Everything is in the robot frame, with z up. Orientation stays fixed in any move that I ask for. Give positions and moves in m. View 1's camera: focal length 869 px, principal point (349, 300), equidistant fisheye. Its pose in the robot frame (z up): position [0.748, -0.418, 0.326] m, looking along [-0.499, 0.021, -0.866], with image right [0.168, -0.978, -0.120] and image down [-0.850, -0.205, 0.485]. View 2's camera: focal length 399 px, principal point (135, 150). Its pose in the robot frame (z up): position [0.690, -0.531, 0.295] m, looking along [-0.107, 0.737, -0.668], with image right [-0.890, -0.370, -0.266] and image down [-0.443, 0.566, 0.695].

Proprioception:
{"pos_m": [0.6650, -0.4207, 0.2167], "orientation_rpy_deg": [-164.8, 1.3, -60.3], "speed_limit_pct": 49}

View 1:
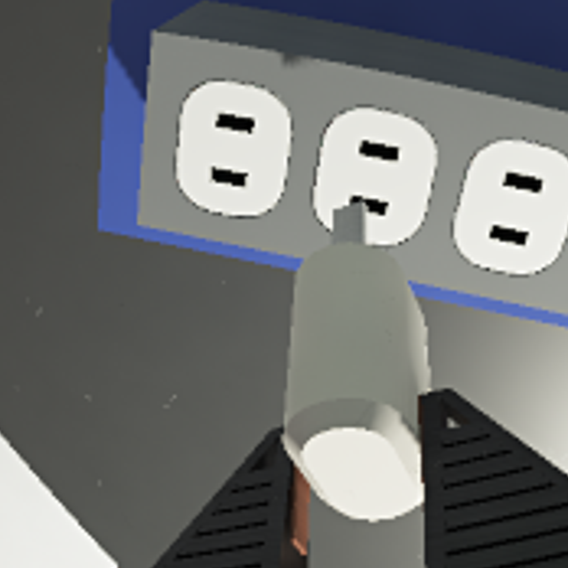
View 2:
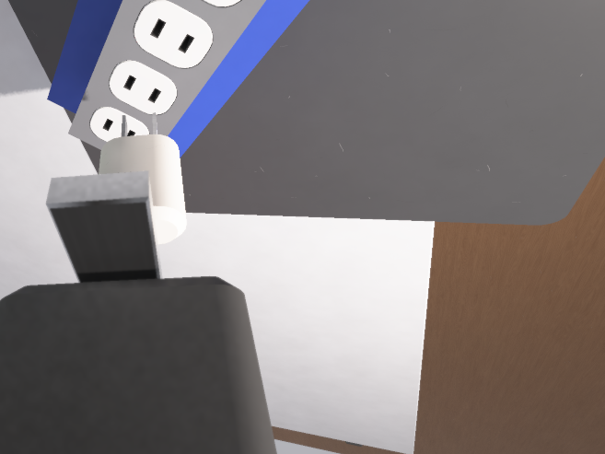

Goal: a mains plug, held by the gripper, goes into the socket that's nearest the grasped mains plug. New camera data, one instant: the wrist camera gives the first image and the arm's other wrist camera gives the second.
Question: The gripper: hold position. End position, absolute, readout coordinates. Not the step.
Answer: [0.6650, -0.4207, 0.2167]

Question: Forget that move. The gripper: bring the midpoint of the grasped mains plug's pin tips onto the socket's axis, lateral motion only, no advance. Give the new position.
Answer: [0.6690, -0.4207, 0.2167]
